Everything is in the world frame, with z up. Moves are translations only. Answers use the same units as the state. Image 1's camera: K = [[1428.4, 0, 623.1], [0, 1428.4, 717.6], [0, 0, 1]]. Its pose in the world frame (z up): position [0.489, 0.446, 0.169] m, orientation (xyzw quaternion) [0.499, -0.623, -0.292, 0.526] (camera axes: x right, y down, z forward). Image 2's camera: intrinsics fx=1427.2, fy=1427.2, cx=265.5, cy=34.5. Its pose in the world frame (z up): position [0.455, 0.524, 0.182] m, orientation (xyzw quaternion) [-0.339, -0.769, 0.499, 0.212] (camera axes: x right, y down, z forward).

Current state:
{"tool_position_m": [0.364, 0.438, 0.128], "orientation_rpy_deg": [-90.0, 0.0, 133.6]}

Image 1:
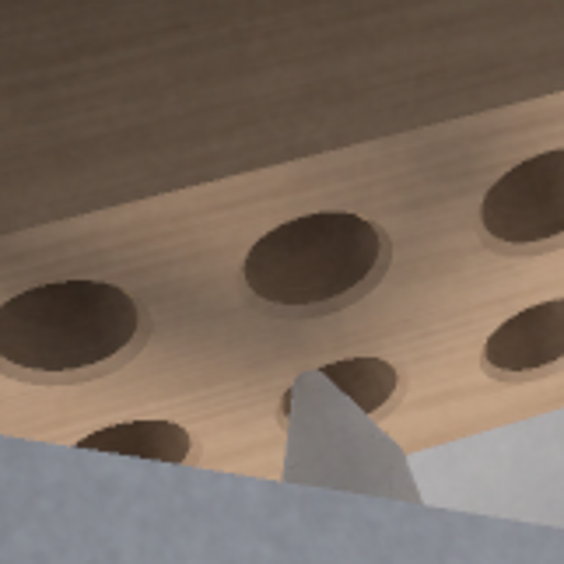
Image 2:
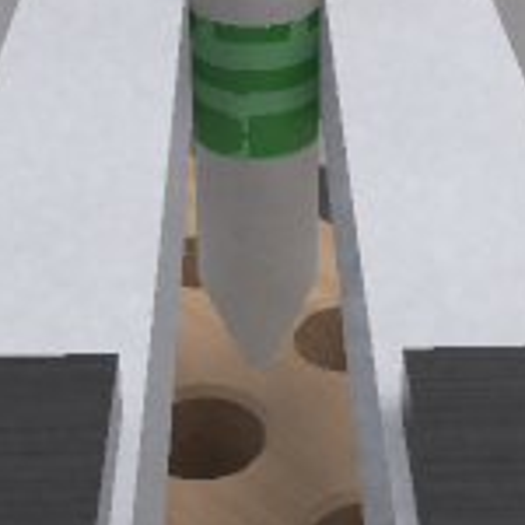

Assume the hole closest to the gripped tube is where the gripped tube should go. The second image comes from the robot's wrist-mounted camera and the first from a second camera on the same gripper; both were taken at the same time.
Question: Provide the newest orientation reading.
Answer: [-90.0, 0.0, 133.6]
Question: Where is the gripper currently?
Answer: [0.364, 0.438, 0.128]
